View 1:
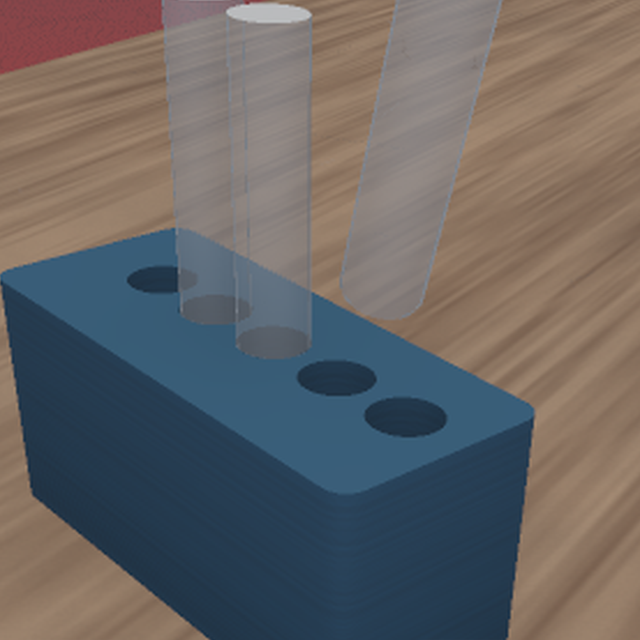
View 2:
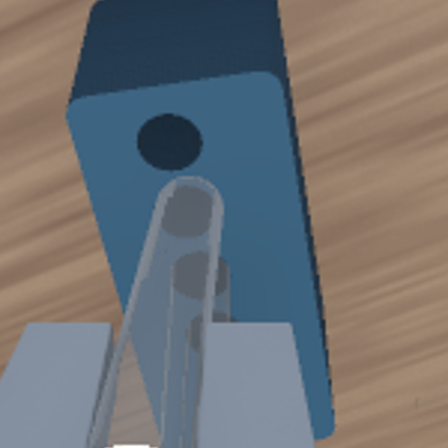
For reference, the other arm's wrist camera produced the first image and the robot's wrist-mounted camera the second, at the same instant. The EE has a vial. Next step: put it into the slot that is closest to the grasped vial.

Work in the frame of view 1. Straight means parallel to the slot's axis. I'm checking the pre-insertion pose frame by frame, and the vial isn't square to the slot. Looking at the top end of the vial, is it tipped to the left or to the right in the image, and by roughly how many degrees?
To the right, about 9°
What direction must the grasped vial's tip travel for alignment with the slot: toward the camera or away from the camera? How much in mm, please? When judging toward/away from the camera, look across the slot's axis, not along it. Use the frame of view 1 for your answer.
away, 1.1 mm
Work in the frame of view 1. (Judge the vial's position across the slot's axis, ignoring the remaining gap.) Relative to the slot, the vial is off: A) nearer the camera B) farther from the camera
A
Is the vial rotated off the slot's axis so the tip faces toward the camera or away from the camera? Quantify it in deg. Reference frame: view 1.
away, 11°
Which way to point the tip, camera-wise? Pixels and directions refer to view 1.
Toward the camera.
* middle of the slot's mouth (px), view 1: [405, 416]
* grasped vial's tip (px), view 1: [380, 295]
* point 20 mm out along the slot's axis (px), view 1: [413, 274]
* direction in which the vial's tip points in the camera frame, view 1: [-0.20, 0.65, 0.74]
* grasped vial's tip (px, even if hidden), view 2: [190, 206]
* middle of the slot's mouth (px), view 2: [169, 143]
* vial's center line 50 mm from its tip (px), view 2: [163, 345]
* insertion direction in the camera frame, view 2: [-0.02, -0.62, 0.78]
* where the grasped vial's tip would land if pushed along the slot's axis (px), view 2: [193, 149]
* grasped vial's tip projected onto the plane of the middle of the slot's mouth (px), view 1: [375, 419]
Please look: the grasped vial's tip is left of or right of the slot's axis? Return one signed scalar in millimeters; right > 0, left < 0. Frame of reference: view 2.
+4.1
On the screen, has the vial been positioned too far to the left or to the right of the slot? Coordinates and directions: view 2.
It has been positioned too far to the right.
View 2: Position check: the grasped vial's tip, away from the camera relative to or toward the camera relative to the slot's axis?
away
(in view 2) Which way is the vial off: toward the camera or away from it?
Away from the camera, 1.0 mm.
